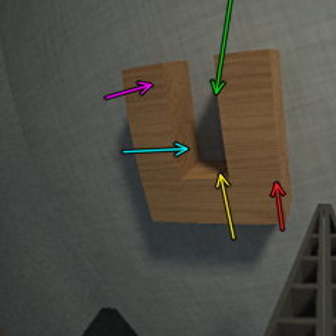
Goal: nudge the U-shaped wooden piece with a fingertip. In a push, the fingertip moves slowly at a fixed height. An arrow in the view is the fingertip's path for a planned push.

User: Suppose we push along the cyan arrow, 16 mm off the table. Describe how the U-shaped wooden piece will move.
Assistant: It slides along with almost no turn.
